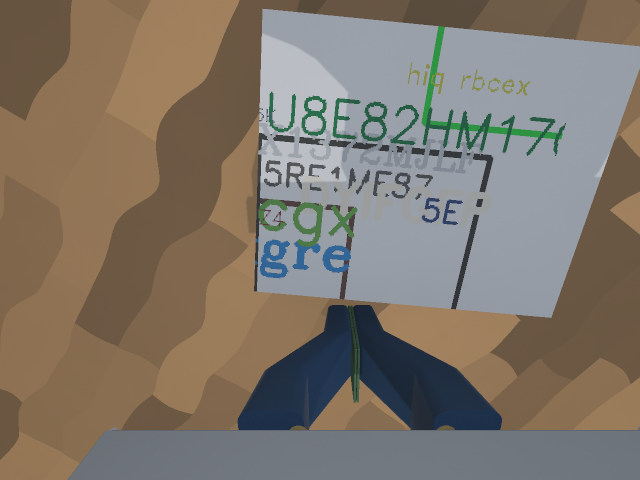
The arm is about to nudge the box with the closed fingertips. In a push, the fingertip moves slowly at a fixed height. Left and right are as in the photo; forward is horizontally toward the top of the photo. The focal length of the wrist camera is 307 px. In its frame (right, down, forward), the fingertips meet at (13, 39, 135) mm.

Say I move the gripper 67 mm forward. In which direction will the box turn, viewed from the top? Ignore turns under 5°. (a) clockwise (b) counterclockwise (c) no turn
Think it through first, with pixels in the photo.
The push goes from (350, 327) to (355, 173).
In the photo, it goes mostly up.
The center of mass is at (406, 176).
The push's line passes left of the center of mass.
Pushing up, left of the center of mass, turns it clockwise.
Answer: a

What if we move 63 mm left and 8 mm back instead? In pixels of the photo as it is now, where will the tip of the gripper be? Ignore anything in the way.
(208, 341)

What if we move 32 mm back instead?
(348, 387)

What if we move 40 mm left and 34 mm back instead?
(264, 390)
